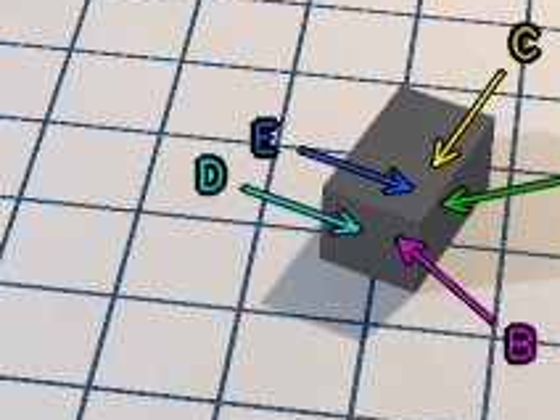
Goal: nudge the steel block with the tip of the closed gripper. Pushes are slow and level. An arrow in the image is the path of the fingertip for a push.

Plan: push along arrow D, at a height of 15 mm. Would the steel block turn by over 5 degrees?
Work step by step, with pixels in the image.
The push goes from (244, 188) to (357, 229).
In the image, it goes mostly right.
The center of mass is at (408, 187).
The push's line passes below the center of mass.
Pushing right, below the center of mass, turns it counterclockwise.
Answer: Yes
